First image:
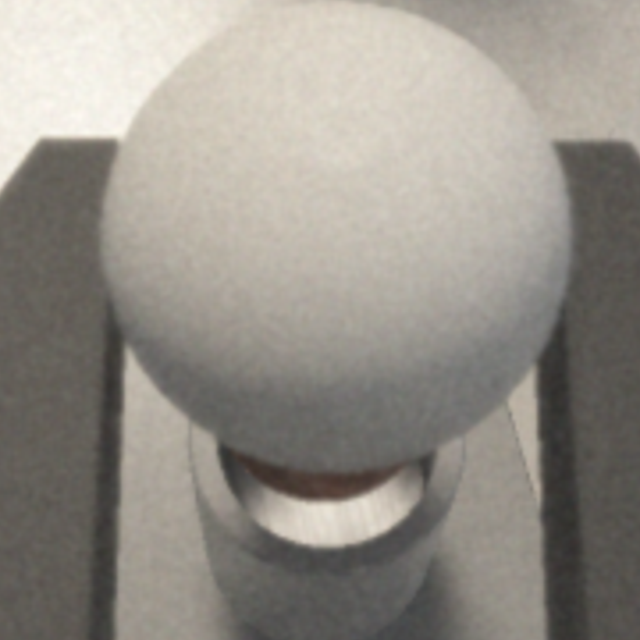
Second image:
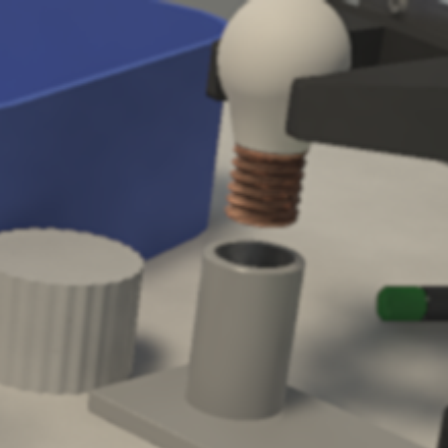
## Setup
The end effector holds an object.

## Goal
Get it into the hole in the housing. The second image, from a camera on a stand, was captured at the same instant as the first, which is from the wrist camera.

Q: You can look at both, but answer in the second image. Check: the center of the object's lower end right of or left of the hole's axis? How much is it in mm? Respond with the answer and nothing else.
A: 0.2 mm right
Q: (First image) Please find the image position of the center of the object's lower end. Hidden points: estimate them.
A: (322, 403)
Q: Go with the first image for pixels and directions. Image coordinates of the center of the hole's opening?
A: (327, 435)
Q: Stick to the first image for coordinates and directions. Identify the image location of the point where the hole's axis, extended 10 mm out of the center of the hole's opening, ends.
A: (330, 400)
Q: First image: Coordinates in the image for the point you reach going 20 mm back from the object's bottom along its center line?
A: (329, 318)
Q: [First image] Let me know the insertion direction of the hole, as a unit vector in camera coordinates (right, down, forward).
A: [0.00, 0.40, 0.91]
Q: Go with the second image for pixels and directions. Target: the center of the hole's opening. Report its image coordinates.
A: (254, 254)
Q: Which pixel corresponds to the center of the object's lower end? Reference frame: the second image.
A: (261, 217)
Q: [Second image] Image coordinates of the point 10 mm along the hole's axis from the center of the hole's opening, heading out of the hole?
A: (260, 212)
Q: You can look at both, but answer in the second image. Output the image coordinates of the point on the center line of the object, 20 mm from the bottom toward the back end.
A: (273, 128)
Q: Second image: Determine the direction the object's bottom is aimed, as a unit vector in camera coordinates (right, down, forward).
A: [-0.07, 0.87, 0.49]
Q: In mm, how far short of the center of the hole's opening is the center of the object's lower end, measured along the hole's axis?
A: 8.9 mm
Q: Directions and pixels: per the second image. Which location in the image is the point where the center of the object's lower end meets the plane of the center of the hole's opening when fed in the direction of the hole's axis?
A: (255, 255)
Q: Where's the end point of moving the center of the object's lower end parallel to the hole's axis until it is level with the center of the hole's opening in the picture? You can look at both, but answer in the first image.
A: (320, 433)
